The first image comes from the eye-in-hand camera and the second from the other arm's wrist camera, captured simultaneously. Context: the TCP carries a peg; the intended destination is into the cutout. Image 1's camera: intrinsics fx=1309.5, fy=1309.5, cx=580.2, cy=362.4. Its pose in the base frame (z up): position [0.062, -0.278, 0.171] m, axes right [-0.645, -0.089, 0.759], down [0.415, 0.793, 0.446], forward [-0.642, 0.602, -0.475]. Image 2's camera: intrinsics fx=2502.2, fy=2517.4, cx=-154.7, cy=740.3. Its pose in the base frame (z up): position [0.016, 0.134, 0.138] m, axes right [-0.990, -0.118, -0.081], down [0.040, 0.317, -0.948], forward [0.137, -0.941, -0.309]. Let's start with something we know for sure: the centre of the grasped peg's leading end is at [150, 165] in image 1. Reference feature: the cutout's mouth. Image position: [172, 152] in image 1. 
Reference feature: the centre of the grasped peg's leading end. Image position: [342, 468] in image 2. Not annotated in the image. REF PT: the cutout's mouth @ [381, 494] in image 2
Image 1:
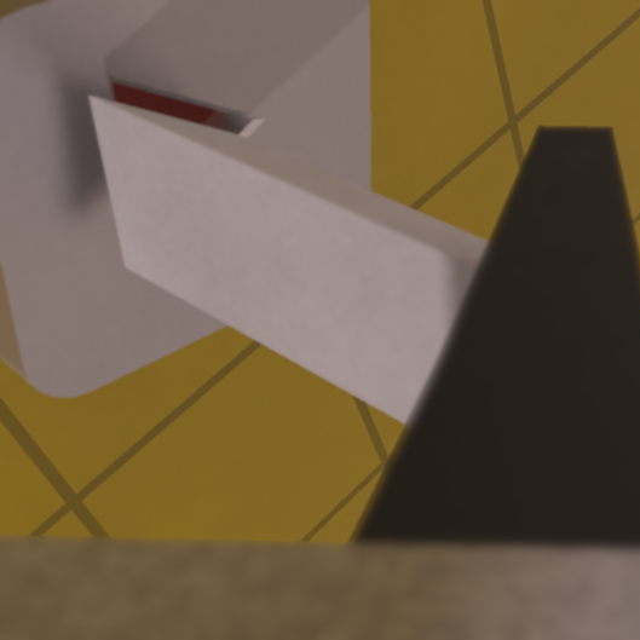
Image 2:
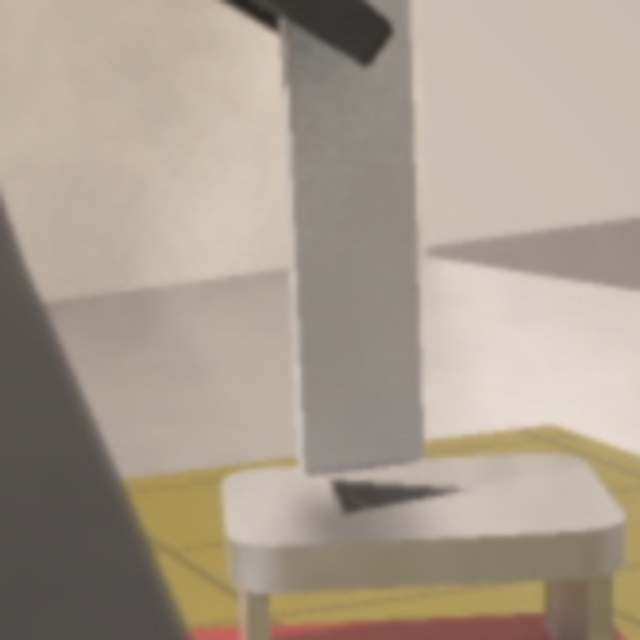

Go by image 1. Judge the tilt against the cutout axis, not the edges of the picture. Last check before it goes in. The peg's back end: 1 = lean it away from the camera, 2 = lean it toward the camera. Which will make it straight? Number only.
1
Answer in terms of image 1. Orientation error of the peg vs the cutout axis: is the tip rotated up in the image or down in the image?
Down
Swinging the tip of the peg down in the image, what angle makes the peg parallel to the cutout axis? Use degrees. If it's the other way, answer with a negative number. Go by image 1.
-4.1
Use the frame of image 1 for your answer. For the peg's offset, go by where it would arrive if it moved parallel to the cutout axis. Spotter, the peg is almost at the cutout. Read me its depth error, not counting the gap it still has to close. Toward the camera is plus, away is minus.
+4.8 mm
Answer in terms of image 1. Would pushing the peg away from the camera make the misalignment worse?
No
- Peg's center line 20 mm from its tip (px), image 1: [269, 222]
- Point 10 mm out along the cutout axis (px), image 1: [230, 187]
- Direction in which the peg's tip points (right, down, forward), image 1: [-0.76, -0.36, 0.55]
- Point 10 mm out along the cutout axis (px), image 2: [380, 421]
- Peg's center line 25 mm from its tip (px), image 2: [334, 281]
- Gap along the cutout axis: 3.5 mm
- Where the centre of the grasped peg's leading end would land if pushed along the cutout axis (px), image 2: [342, 493]
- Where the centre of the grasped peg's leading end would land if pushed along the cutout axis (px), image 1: [130, 153]
